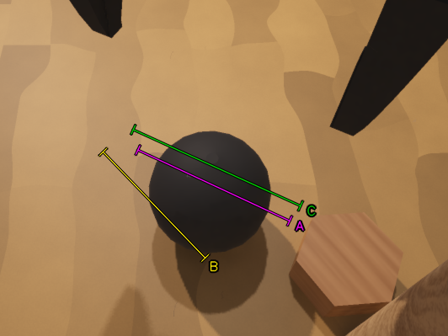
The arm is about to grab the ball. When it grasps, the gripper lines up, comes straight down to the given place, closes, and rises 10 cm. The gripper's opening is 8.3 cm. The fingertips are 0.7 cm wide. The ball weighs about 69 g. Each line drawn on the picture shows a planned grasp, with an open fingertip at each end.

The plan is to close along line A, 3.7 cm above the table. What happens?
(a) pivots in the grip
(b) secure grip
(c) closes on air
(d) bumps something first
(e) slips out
b
